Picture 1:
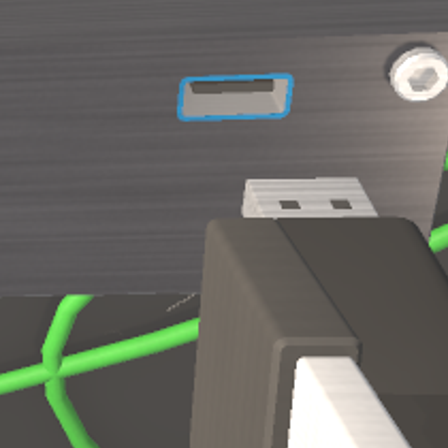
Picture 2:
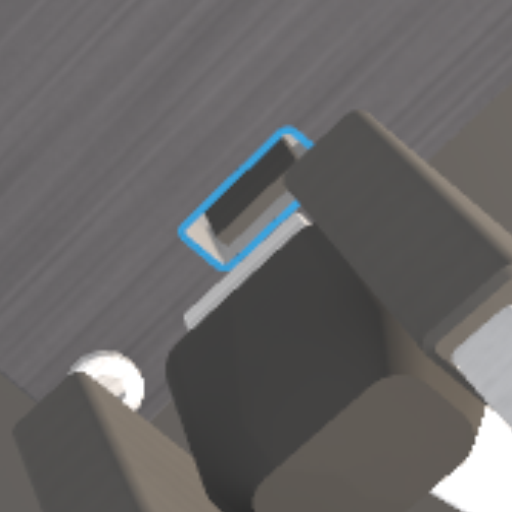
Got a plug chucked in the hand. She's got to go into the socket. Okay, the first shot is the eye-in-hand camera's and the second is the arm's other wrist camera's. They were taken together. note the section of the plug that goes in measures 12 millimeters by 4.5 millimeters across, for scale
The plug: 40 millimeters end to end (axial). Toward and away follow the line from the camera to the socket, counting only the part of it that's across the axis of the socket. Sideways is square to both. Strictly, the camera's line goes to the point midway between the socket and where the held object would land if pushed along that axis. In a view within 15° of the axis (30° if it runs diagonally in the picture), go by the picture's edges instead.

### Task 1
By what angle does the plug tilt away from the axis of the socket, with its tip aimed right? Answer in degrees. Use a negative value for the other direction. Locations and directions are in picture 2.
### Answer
0
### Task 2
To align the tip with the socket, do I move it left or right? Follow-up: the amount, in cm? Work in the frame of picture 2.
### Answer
right, 0.29 cm
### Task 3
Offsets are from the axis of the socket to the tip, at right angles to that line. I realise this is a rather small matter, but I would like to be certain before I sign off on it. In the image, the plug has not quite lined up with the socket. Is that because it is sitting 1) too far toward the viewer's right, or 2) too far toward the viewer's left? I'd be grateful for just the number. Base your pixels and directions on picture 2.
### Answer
2
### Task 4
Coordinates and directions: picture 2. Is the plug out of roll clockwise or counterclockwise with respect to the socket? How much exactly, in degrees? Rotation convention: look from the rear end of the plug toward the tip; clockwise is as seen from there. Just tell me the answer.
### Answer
clockwise, 1°
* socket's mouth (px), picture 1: (234, 97)
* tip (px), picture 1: (298, 195)
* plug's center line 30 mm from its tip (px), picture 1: (378, 360)
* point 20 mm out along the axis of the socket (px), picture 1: (273, 178)
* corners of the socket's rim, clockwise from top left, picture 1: (185, 81), (288, 78), (283, 113), (181, 116)
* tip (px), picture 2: (259, 282)
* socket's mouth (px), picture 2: (255, 199)
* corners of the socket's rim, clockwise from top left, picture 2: (183, 231), (286, 131), (329, 166), (224, 266)
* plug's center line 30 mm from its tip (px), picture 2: (332, 416)
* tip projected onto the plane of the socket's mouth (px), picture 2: (221, 210)
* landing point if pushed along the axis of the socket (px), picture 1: (254, 107)
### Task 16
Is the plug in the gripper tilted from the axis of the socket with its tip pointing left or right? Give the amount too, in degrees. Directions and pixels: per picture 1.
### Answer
0°
